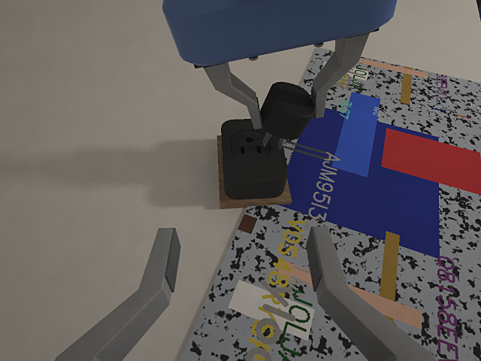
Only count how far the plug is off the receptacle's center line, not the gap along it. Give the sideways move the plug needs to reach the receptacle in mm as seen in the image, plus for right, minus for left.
-15 mm

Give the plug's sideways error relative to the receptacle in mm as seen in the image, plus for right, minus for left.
+15 mm

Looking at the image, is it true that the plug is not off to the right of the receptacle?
No

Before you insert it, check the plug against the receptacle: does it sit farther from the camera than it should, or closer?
Farther

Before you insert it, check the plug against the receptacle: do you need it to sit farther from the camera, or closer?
Closer

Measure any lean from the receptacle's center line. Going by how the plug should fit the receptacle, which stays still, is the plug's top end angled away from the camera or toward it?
The top end is angled 3.4 degrees away from the camera.

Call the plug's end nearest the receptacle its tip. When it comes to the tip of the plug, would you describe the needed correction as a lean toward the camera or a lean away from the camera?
Away

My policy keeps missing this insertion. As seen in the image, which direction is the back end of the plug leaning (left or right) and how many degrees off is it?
Right, 16.0 degrees

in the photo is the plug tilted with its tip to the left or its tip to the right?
left

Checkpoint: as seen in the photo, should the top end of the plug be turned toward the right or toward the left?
left
